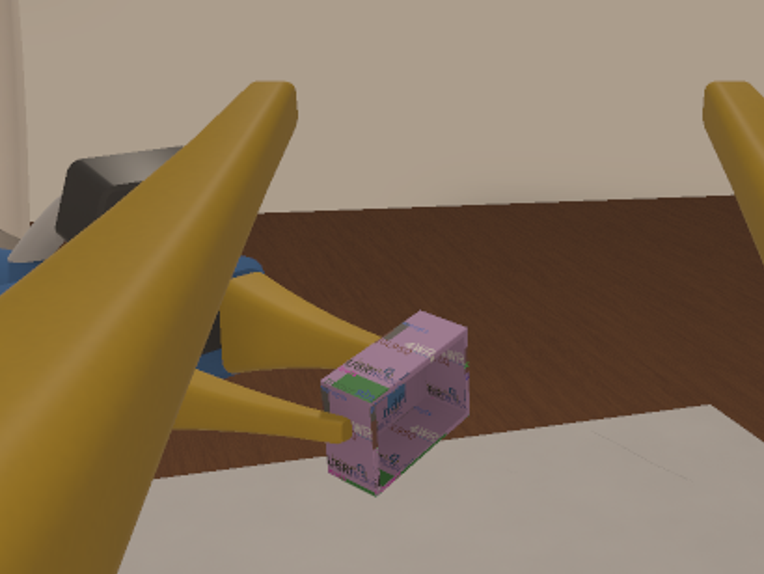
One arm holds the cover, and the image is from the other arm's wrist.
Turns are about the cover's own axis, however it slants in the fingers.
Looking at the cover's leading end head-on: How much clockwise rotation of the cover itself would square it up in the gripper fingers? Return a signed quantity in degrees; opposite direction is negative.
12
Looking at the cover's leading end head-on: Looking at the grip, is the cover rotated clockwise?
No
